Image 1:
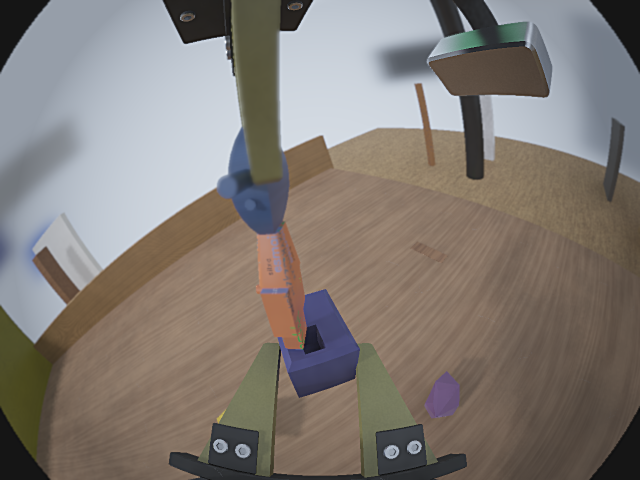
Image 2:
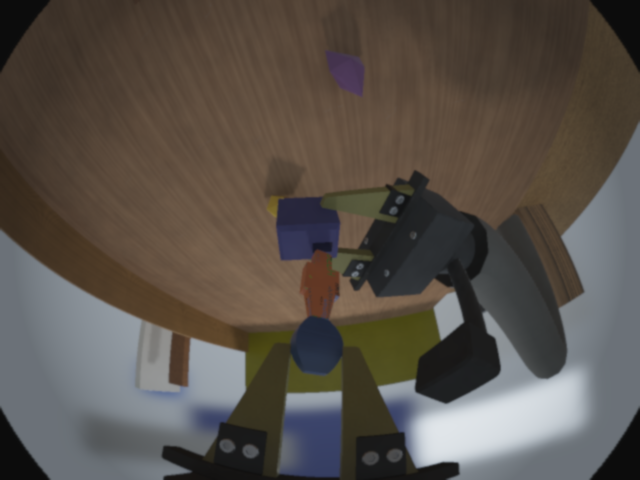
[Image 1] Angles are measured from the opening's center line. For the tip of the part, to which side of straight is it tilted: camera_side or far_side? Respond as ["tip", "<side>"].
["tip", "camera_side"]
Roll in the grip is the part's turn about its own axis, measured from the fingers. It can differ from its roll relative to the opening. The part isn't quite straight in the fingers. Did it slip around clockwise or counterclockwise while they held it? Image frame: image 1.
It slipped around clockwise, 23 degrees.
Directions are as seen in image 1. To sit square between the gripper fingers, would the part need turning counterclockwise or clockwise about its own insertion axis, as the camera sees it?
Counterclockwise
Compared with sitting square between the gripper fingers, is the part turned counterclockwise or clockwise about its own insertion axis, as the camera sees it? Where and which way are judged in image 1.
Clockwise
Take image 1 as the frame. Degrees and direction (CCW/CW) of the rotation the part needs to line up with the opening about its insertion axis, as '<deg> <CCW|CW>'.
23 CCW
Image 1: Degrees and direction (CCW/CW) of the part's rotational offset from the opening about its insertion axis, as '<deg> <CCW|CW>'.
23 CW
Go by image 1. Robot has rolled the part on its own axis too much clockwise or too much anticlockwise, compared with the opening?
clockwise
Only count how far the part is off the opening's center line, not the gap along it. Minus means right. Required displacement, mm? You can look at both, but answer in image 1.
-5 mm
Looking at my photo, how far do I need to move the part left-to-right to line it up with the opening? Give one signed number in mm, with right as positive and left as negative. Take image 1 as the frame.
+5 mm
